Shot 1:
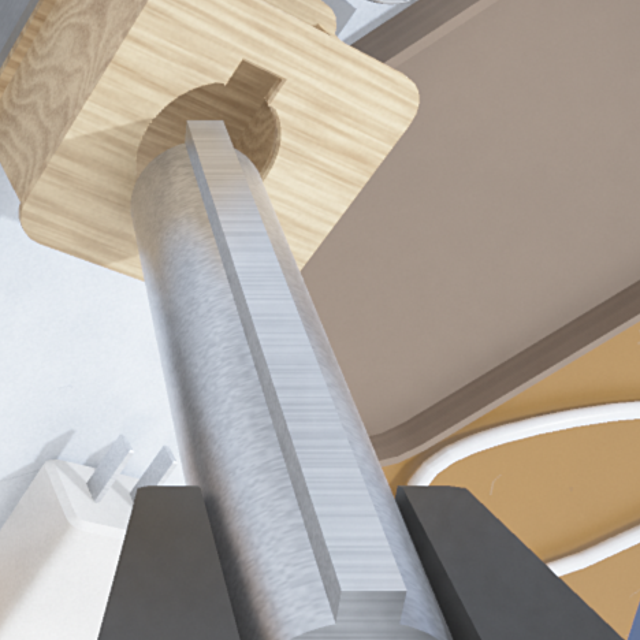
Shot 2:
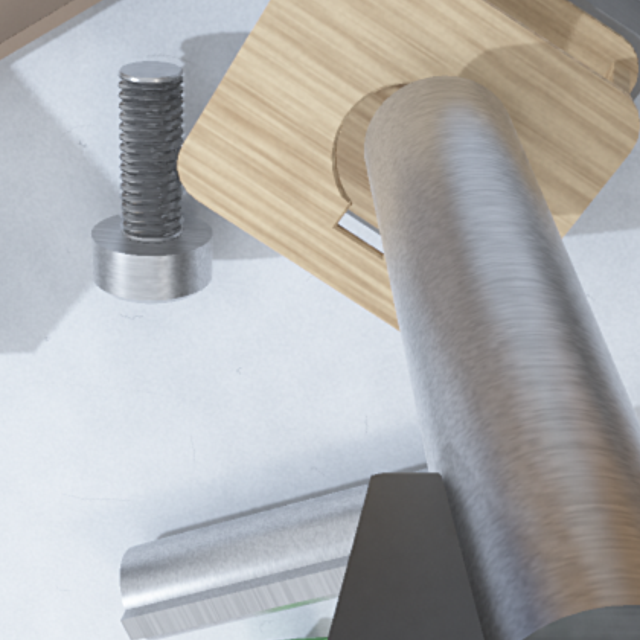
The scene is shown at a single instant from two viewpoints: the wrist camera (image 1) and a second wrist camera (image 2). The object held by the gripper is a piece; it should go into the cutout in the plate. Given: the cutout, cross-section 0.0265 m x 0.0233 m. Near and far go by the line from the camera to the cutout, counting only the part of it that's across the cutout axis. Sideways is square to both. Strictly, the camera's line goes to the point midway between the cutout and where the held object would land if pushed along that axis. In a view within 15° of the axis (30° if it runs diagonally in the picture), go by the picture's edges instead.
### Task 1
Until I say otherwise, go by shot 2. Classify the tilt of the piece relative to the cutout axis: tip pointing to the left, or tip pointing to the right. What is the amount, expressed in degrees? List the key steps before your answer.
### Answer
Tip at (438,145)
50 mm back along its center line: (500,344)
If it were straight, that would be at (385,291)
The difference has a component of 127.3 px to the right
At about 9.46 px/mm, that's 127.3 / 9.46 = 13.5 mm
Its tail end leans asin(13.5 / 50) = 16° that way, so its tip points to the left
Answer: 16° left
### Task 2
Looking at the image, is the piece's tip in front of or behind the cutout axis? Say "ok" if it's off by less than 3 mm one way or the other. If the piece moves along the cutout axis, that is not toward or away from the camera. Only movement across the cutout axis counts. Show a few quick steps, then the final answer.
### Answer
Shot 2: tip at (438,145), cutout at (415,163)
Shot 1: tip at (197,203), cutout at (208,152)
Let g be the gap along the axis, d the offset away from shot 2's camera, and s the offset to the right in shot 2
s ≈ 2.2 mm
In shot 2 it looks -3.3 mm out along the axis: 0.34 g + 0.94 d - 0.01 s = -3.3
In shot 1 it looks 5.0 mm out along the axis: 0.61 g - 0.47 d - 0.63 s = 5.0
Solving: g = 6.1 mm, d = -5.7 mm
Answer: in front
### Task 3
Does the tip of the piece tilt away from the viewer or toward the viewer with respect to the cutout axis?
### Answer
toward
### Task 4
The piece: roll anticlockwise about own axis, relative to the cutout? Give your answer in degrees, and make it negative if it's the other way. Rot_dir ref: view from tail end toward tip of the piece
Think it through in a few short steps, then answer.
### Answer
Across its tip, its midline runs from (364,145) to (512,145)
Matched to the cutout, that would run from (376,112) to (499,178)
So it's rolled about 29° anticlockwise
Answer: 29
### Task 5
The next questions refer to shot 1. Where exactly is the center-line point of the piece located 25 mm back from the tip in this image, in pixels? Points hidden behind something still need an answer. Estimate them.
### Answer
(221,282)
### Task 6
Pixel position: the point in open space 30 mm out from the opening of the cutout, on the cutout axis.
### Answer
(290,258)
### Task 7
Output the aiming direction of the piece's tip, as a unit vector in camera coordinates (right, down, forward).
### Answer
[0.00, -0.53, 0.85]
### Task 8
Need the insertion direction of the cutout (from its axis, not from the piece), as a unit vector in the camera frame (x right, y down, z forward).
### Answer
[-0.25, -0.60, 0.76]
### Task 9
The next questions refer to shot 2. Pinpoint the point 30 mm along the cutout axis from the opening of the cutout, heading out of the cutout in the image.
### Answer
(384,240)
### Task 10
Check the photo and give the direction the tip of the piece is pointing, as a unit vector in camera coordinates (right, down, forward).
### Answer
[0.00, -0.53, 0.85]
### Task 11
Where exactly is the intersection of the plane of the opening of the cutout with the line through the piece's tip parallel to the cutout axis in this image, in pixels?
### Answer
(443,132)
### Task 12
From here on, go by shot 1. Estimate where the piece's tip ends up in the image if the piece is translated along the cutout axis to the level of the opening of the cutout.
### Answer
(182,183)
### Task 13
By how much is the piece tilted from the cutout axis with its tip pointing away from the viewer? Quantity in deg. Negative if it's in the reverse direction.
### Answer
14
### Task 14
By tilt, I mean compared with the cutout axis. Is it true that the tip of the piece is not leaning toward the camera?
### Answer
Yes
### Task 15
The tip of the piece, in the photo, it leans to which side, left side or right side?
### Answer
right
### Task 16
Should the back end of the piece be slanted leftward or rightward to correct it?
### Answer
It should be slanted rightward.
